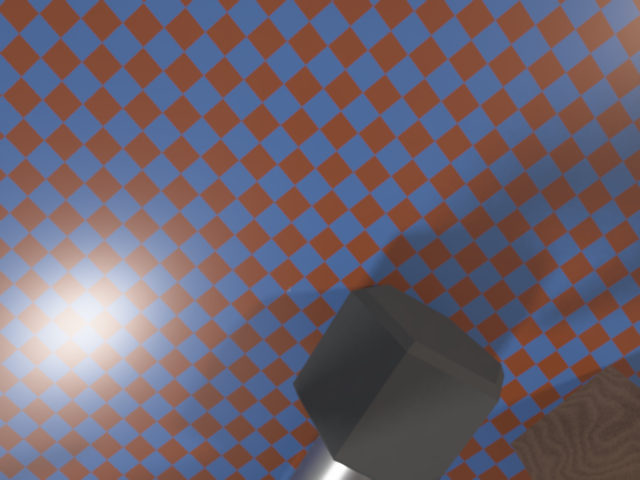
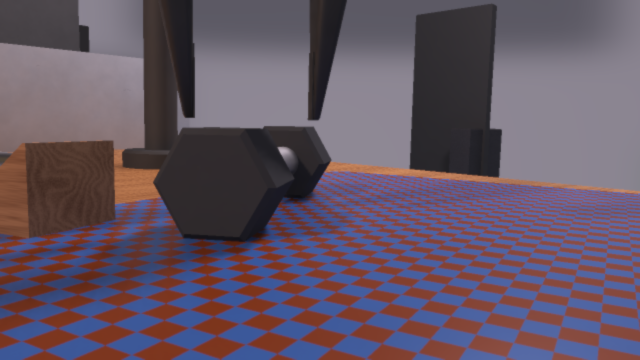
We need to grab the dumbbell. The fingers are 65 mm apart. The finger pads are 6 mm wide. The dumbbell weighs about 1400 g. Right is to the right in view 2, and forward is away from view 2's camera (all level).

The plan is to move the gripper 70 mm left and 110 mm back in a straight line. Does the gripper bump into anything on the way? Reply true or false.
false
